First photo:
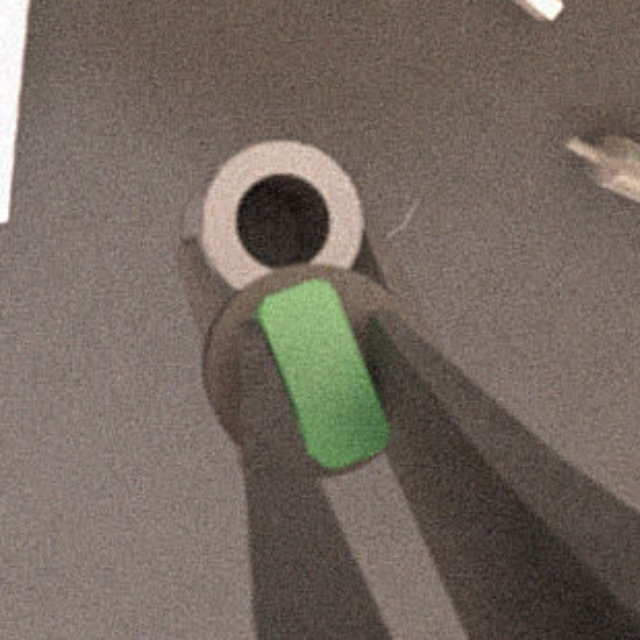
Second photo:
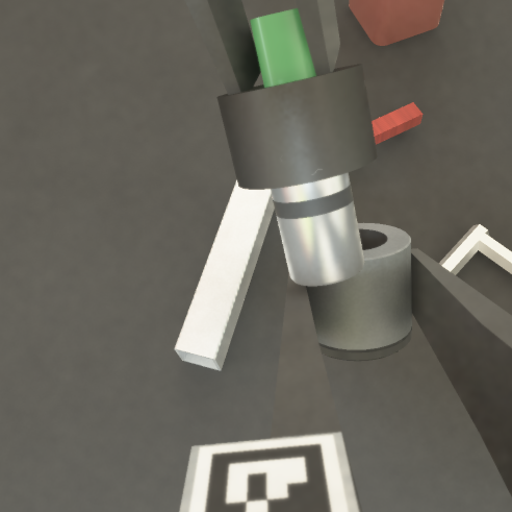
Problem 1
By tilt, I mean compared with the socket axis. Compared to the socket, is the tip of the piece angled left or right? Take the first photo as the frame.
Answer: Right.

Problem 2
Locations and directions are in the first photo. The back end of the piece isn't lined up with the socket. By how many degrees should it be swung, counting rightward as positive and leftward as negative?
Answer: +7.5°

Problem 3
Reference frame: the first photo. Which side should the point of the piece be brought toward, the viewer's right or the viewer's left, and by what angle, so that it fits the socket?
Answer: The viewer's left, 7.5°

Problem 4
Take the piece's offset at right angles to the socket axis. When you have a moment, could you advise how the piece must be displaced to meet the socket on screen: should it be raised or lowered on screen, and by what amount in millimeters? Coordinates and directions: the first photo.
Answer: Raised, 26 mm
